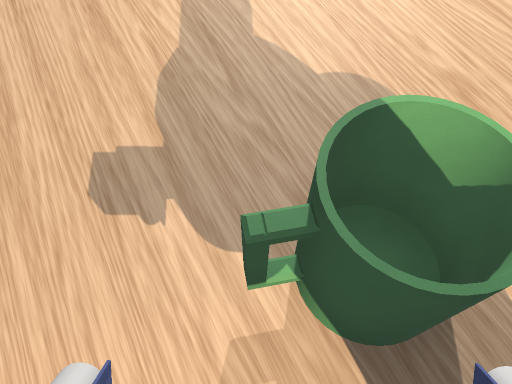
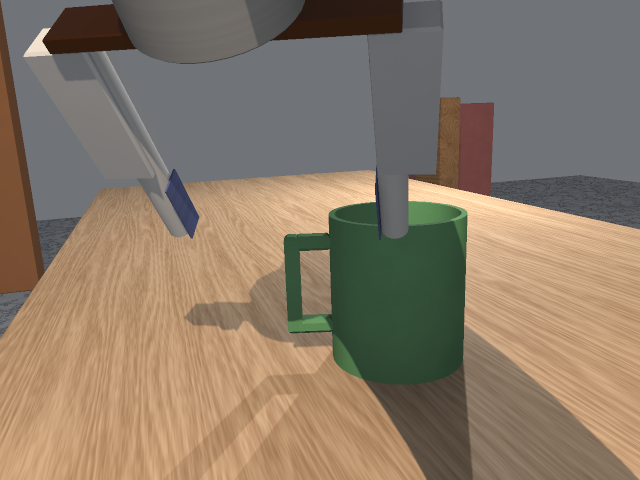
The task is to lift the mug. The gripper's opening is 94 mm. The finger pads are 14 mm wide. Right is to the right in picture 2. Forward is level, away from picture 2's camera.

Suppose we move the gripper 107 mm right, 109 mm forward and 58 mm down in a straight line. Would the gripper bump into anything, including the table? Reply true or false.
true
